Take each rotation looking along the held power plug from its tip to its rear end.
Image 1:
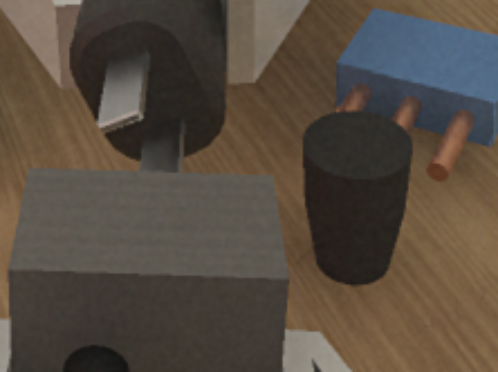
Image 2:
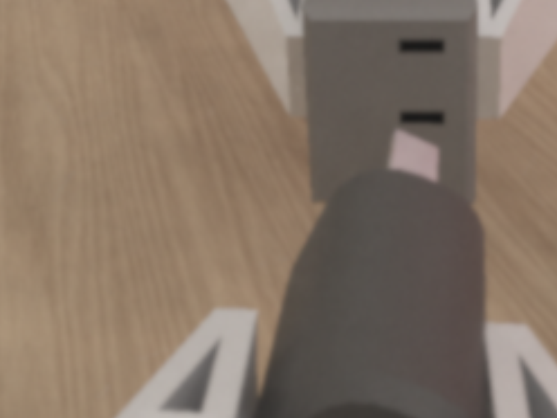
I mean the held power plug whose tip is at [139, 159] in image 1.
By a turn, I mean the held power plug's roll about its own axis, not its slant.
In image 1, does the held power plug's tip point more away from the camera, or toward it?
Toward

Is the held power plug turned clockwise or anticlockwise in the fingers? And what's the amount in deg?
23 degrees anticlockwise
